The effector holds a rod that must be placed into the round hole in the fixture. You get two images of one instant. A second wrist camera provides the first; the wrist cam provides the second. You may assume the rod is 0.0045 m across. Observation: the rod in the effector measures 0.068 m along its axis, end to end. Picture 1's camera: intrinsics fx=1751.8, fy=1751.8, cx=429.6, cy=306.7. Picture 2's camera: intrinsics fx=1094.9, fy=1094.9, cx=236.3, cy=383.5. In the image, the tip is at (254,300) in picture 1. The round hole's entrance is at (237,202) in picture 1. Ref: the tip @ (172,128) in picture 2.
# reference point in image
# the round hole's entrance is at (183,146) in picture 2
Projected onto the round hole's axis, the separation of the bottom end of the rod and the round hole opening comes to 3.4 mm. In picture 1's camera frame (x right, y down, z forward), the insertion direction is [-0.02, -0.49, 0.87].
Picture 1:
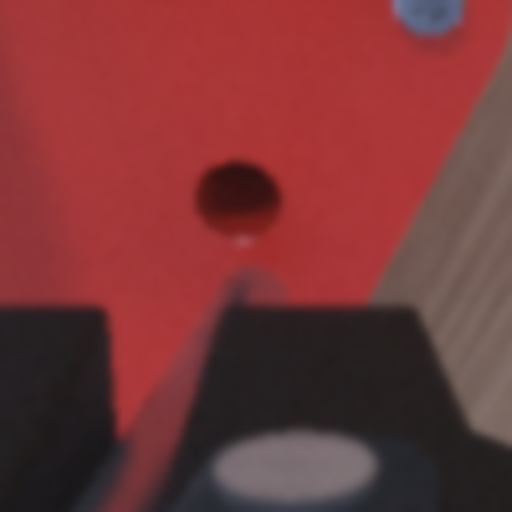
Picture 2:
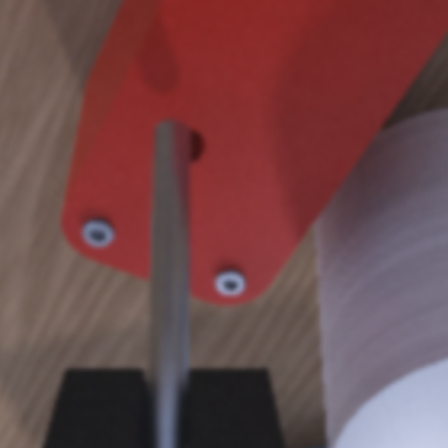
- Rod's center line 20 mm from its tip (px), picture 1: (213,376)
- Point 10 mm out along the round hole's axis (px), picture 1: (223,279)
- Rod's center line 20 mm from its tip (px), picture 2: (169,273)
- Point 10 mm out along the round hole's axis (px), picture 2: (180,196)
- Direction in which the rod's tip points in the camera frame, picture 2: [-0.01, -0.91, 0.42]
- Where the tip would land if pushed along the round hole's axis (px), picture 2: (173,111)
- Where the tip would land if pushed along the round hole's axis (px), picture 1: (257,274)

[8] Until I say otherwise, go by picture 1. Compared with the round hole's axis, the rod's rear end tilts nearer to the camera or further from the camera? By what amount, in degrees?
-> Nearer, 17°

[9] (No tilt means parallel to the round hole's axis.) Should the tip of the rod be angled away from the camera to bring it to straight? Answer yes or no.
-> no

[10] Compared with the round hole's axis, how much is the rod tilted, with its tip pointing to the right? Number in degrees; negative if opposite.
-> 4

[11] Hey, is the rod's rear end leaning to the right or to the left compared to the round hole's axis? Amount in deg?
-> Left, 4°

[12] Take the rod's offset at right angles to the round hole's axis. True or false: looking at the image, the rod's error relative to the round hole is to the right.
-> True

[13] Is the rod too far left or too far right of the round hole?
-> right

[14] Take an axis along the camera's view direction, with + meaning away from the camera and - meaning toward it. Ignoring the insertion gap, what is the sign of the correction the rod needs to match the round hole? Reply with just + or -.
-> -

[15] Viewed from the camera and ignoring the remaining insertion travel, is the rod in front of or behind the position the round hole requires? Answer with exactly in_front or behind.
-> behind
